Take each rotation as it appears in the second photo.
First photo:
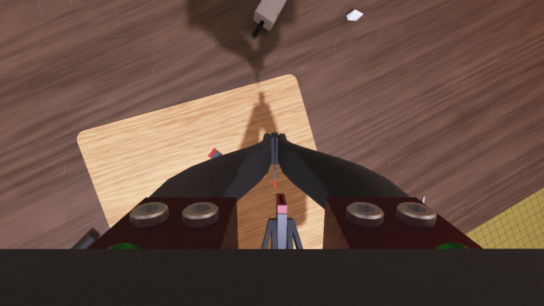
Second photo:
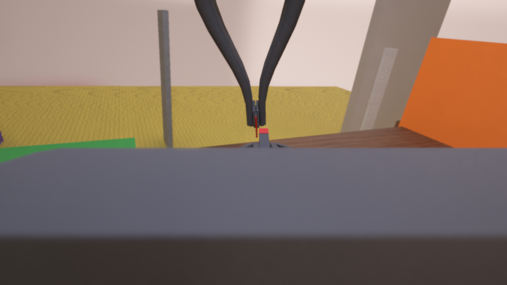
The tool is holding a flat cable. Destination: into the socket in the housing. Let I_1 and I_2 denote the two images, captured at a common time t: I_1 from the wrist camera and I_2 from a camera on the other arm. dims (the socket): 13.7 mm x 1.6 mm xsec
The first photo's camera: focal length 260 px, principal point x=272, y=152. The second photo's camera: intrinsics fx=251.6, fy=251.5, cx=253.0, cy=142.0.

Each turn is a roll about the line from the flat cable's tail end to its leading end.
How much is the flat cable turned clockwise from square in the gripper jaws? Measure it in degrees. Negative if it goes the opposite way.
0
